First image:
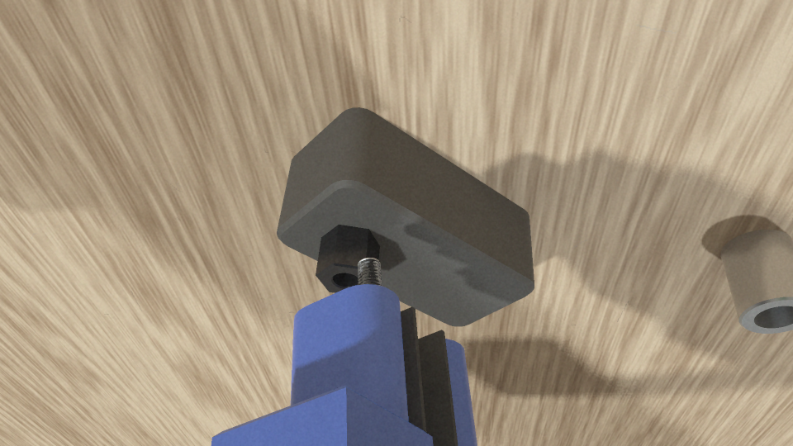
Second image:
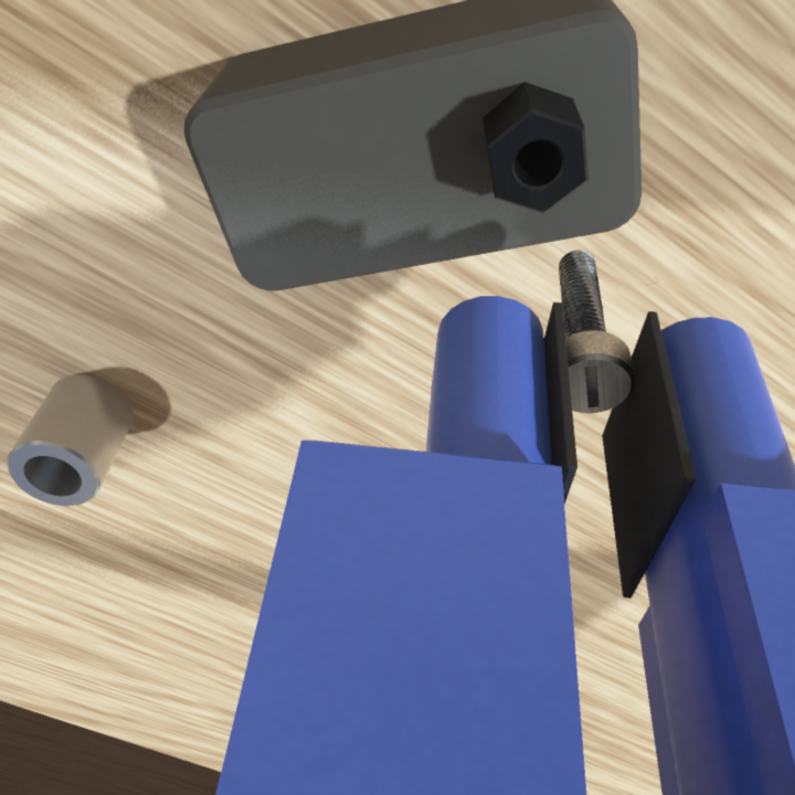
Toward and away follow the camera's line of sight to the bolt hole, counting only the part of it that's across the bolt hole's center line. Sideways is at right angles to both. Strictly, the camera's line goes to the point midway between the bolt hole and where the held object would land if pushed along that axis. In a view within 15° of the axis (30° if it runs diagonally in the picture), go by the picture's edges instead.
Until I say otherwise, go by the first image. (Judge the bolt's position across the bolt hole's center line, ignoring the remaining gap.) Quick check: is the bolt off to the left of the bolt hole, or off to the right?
It's off to the right.
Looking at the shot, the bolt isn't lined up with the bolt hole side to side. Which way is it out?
Right
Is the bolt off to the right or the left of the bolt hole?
It's off to the right.
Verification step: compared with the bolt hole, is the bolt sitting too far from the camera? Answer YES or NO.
NO
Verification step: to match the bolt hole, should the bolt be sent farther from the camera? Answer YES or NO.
YES
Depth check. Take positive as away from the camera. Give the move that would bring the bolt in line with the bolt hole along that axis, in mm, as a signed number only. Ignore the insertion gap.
+13.0
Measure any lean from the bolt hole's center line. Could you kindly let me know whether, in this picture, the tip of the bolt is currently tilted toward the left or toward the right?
The tip is tilted toward the left.
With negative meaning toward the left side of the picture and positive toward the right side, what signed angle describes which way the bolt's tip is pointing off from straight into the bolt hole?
-7°
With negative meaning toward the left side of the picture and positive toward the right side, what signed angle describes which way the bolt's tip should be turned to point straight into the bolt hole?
+7°
